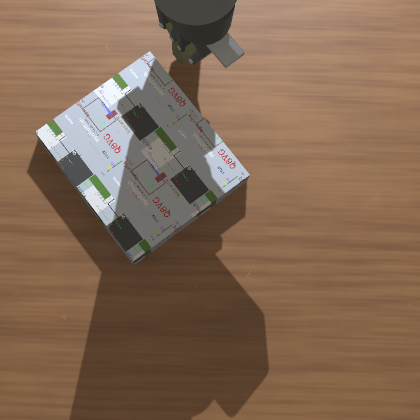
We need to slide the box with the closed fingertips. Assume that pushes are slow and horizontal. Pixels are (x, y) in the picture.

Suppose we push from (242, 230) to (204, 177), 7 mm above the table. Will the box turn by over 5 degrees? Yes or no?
Yes
